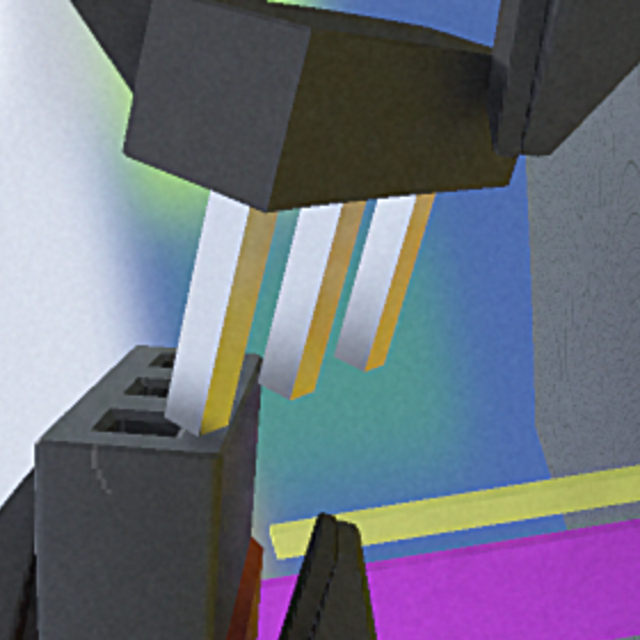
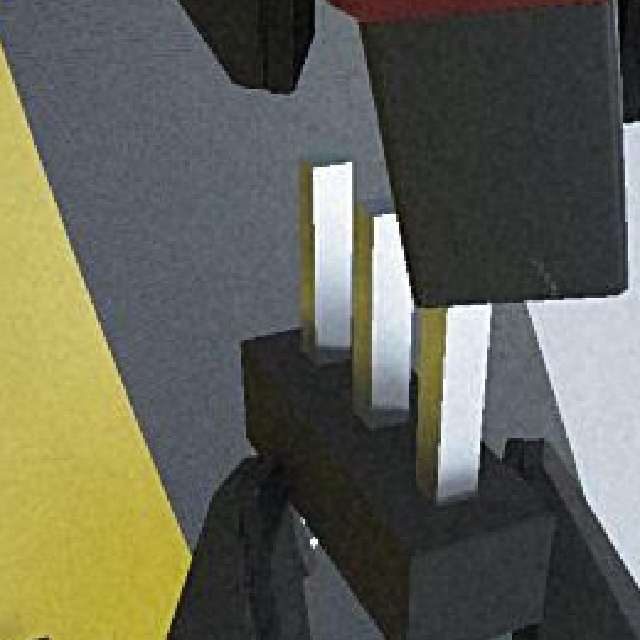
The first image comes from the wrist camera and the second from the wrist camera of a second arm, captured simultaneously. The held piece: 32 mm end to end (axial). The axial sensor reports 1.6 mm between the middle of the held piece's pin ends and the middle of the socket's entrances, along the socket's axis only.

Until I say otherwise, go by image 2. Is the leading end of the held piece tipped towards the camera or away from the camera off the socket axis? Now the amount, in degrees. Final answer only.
10° away

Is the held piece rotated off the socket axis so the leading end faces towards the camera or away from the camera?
Away

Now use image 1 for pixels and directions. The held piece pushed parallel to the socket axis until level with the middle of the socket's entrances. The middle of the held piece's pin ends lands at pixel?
[284, 405]

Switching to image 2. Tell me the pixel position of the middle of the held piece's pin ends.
[384, 205]

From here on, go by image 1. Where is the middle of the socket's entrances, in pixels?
[168, 388]

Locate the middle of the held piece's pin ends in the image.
[286, 387]

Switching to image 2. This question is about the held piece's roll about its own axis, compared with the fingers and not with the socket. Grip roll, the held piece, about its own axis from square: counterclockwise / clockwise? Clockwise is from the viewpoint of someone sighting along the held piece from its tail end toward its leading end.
Clockwise

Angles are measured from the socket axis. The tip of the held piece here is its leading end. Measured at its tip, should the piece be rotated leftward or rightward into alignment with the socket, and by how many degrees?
Leftward, 11°

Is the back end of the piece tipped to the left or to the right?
left

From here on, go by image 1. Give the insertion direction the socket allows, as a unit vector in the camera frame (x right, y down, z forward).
[-0.08, 0.92, 0.38]

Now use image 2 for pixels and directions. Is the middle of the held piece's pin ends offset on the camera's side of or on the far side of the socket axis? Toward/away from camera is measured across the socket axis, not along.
Camera's side

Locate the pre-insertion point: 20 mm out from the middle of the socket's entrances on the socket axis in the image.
[537, 348]

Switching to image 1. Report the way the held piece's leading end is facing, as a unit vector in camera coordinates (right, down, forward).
[-0.24, 0.81, 0.54]

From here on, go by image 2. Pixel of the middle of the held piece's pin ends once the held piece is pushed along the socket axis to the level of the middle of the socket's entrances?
[381, 188]

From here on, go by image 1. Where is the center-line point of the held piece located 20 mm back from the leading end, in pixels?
[343, 169]

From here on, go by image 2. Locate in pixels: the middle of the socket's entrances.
[518, 158]

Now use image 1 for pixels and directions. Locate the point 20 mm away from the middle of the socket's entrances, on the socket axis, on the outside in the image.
[180, 167]

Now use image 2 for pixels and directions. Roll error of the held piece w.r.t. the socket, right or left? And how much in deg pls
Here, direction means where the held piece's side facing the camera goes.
32° right

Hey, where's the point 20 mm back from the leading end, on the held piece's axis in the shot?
[380, 416]

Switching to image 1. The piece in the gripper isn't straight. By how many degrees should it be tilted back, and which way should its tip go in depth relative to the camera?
12°, tip toward the camera

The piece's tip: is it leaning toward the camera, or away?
away
